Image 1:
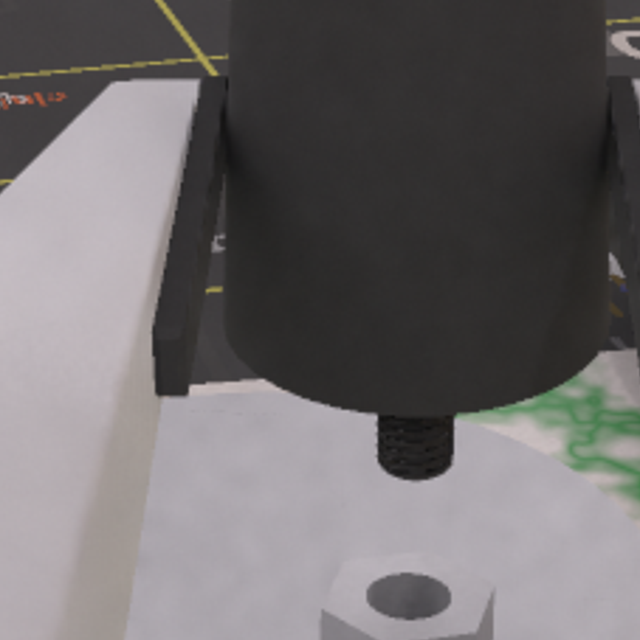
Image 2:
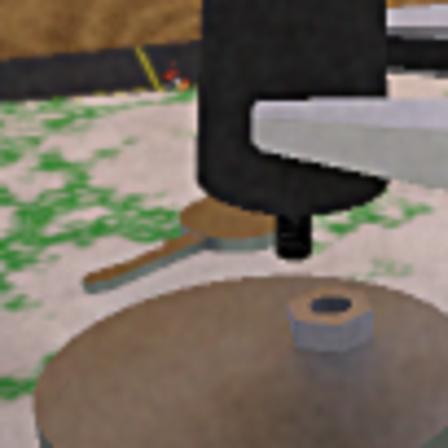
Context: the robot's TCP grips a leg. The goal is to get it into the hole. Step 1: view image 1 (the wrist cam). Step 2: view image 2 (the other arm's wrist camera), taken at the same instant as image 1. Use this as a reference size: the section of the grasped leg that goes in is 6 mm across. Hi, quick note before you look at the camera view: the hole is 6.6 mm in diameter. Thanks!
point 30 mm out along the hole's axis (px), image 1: [418, 237]
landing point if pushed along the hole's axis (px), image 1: [412, 560]
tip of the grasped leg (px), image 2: [293, 253]
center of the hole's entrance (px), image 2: [329, 305]
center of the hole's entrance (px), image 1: [408, 596]
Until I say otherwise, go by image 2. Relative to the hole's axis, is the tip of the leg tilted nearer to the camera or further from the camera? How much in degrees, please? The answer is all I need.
2° further
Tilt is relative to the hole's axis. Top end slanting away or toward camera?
toward
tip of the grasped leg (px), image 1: [415, 461]
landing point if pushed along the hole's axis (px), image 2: [297, 304]
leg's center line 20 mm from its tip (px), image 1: [416, 231]
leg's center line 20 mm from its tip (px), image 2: [294, 132]
